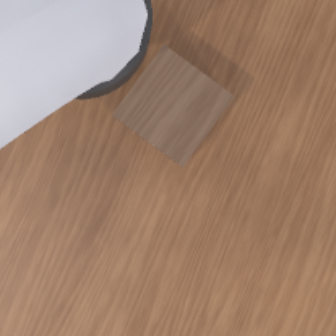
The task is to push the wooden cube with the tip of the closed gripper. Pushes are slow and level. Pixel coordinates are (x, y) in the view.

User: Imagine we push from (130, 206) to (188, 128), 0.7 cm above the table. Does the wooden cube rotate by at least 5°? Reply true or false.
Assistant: true

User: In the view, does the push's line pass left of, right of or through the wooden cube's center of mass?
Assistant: Right of it

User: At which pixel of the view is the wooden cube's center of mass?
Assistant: (171, 106)

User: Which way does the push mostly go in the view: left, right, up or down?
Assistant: up
